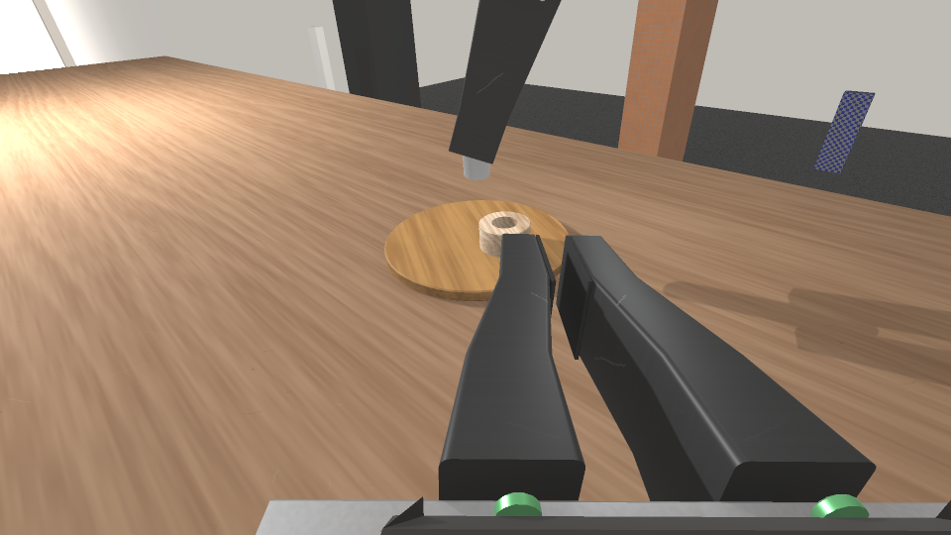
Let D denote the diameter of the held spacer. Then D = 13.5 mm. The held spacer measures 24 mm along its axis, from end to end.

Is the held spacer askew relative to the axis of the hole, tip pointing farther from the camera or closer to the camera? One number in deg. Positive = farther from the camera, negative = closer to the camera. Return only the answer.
+8
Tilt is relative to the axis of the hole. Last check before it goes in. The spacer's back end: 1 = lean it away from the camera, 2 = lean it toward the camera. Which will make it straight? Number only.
1
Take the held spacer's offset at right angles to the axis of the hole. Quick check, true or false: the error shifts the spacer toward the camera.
False
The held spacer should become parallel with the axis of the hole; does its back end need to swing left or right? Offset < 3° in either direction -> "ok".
ok
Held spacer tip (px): (477, 173)
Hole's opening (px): (504, 222)
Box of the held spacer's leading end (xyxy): [463, 167, 490, 180]
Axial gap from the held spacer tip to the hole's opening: 26.2 mm
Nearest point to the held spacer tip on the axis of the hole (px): (504, 175)
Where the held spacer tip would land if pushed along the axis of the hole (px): (478, 220)
